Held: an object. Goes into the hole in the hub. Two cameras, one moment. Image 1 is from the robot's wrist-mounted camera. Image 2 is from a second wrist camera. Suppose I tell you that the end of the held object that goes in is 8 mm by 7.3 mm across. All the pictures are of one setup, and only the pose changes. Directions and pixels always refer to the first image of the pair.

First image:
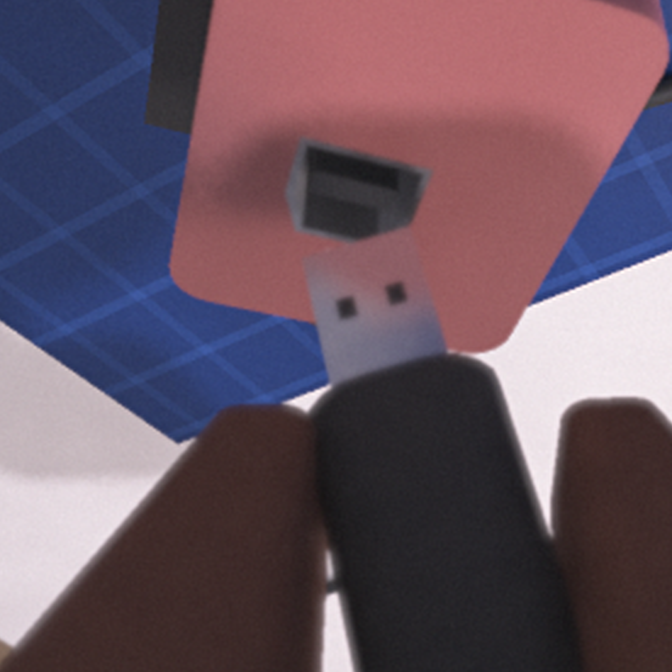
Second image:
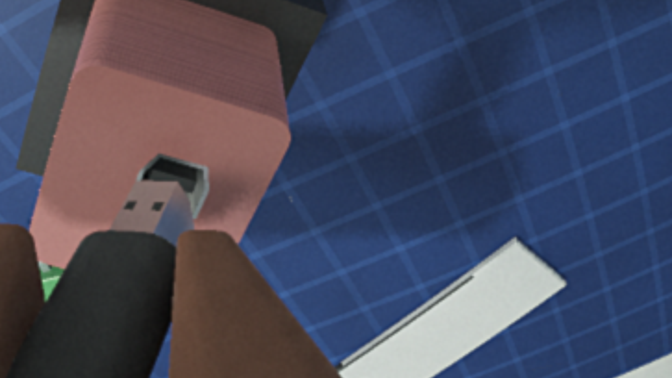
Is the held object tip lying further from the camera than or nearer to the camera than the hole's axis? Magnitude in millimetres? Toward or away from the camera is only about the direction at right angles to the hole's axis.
further, 2 mm
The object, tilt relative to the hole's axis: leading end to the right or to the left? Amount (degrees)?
left, 14 degrees
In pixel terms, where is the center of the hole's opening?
(352, 198)
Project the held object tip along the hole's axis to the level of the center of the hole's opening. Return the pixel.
(369, 215)

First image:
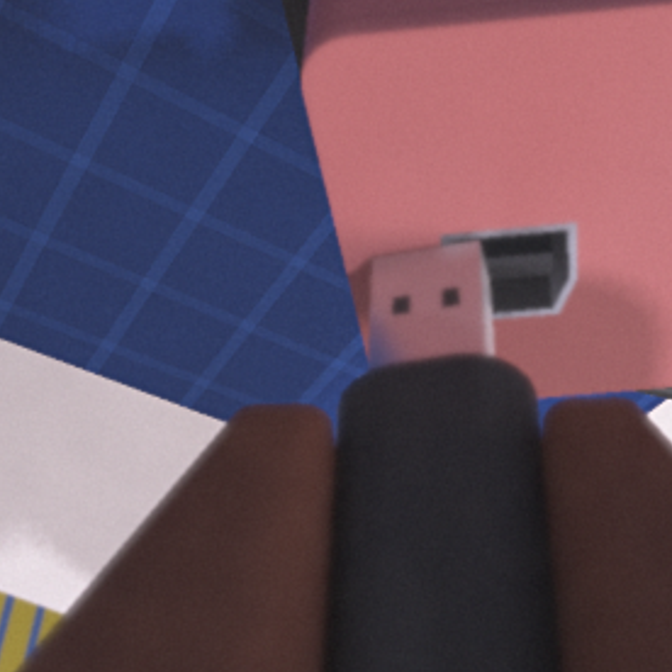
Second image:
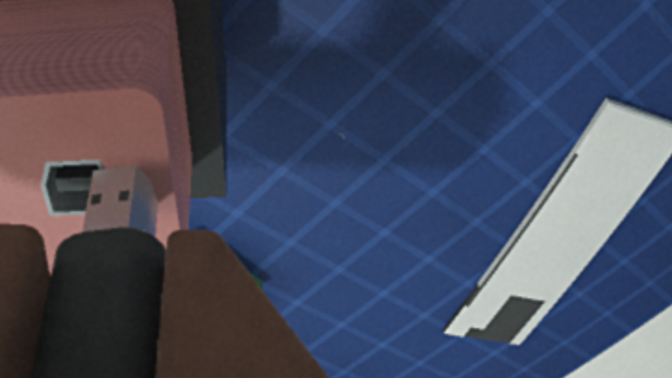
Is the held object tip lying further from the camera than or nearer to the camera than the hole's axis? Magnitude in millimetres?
0 mm
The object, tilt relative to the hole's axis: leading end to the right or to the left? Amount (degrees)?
0 degrees
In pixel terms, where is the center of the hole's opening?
(511, 274)
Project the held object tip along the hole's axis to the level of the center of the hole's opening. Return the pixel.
(436, 280)

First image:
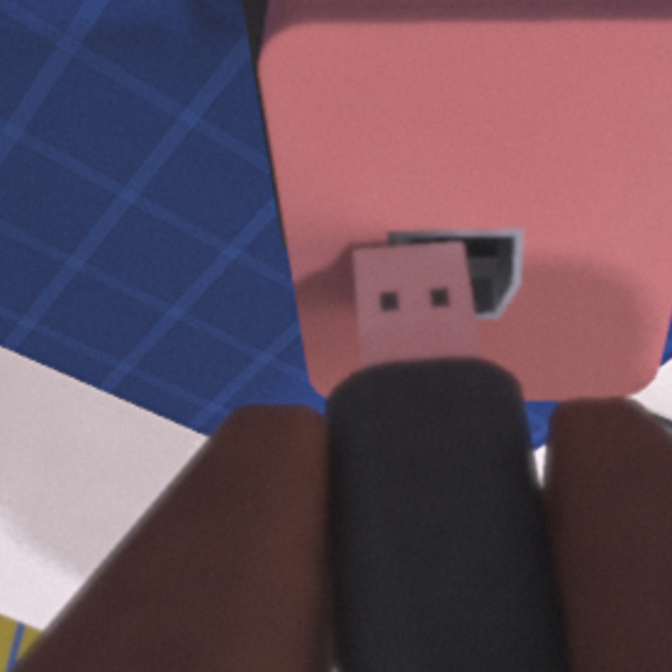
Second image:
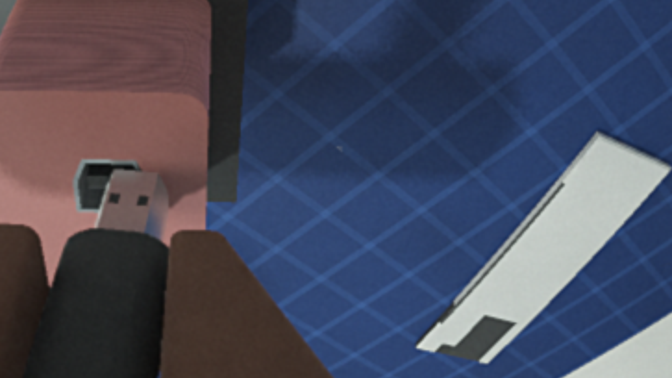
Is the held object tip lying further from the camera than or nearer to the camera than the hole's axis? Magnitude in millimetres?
0 mm
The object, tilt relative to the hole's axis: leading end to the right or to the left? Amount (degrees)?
left, 5 degrees
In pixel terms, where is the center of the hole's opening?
(455, 276)
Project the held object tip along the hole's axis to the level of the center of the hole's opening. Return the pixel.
(409, 274)
